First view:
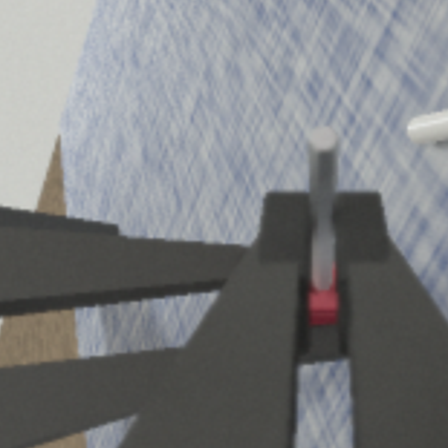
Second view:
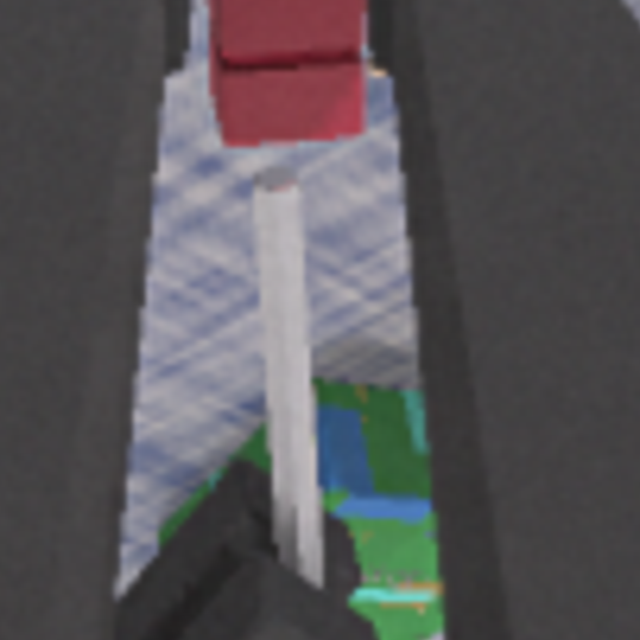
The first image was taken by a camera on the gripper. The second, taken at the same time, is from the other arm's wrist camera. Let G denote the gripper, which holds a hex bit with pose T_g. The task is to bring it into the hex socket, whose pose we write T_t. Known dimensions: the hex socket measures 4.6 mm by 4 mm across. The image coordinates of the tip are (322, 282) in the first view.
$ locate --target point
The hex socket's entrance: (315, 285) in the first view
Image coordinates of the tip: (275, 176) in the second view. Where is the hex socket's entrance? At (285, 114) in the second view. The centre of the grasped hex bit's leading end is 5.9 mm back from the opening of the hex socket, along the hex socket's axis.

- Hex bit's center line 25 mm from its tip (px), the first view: (322, 248)
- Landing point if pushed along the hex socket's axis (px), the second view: (274, 105)

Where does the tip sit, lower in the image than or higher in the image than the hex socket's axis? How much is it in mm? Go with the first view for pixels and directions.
Lower, 0.6 mm
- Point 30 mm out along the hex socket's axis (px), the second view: (292, 463)

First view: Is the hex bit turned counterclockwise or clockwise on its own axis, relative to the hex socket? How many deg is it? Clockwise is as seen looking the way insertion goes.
Unclear from this view: somewhere between 38° clockwise and 2° clockwise. I'd look again from closer, or from another side.
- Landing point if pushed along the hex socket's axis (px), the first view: (322, 288)

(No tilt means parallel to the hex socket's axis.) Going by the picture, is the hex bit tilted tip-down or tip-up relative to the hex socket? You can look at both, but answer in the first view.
tip-down
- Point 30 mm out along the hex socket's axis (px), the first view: (314, 251)
